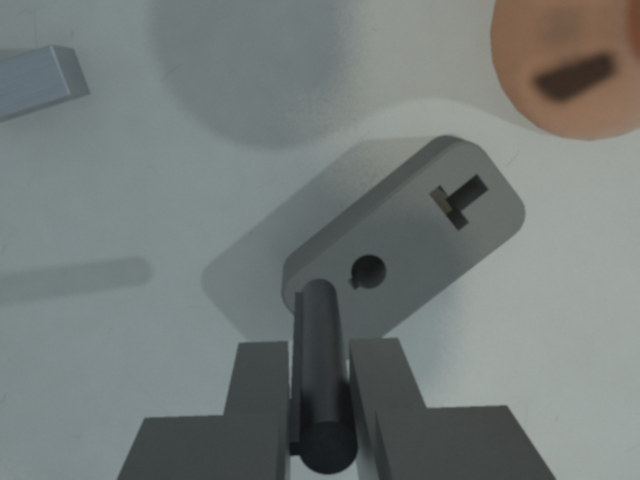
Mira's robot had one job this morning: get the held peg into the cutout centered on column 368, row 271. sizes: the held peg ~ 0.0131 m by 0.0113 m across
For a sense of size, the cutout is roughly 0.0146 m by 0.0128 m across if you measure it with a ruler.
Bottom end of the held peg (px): (319, 295)
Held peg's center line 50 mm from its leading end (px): (323, 361)
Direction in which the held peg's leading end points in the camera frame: [-0.02, -0.24, 0.97]
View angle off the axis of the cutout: 16 degrees
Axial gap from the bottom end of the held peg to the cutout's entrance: 30.8 mm
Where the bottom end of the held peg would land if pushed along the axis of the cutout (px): (316, 270)
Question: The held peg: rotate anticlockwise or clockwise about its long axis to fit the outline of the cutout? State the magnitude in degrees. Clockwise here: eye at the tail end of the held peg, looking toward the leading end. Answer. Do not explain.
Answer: Anticlockwise, 38 degrees
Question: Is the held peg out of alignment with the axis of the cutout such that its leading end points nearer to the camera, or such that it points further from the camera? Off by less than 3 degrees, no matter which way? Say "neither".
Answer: neither
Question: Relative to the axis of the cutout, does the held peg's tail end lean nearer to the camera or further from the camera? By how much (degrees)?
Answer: Further, 1 degree
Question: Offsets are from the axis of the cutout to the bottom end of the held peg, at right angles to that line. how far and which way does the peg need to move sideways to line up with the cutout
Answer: 18.1 mm right
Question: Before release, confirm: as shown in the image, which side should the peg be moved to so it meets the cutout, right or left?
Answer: Right
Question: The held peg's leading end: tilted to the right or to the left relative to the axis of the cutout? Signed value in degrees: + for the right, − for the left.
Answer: +1
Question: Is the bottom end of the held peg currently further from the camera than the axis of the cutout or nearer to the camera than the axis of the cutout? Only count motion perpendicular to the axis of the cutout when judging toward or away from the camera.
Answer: Nearer
